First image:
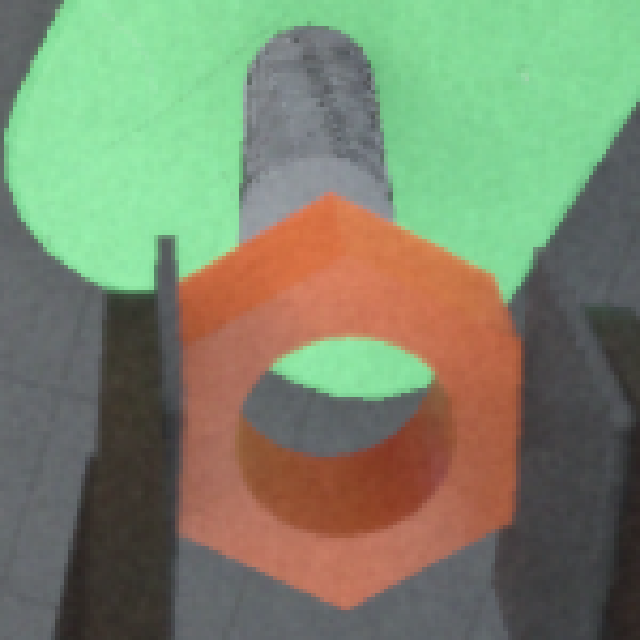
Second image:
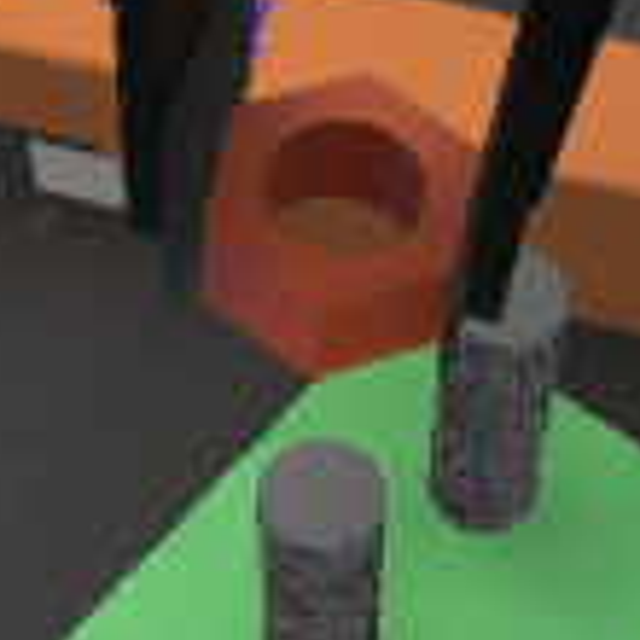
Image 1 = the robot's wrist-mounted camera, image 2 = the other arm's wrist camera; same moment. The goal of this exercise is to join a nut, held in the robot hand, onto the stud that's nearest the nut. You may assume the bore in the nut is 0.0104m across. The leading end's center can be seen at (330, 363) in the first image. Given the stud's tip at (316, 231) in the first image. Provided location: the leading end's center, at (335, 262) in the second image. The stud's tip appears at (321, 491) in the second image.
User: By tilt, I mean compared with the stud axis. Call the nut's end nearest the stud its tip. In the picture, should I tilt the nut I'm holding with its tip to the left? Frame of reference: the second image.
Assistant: No
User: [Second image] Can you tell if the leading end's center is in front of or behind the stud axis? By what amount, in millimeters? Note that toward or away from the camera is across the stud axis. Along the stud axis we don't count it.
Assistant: 2.6 mm behind
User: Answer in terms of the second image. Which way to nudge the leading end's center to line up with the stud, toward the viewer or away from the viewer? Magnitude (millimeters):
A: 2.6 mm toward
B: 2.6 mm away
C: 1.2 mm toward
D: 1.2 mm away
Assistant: A
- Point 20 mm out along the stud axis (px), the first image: (322, 362)
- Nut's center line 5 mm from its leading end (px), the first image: (339, 407)
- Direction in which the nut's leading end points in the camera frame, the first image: [-0.02, -0.44, 0.90]
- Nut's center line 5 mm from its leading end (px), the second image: (340, 219)
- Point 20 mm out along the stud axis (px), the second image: (323, 345)
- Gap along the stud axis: 26.1 mm
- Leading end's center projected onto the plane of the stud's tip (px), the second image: (331, 461)
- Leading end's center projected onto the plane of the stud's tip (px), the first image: (321, 190)
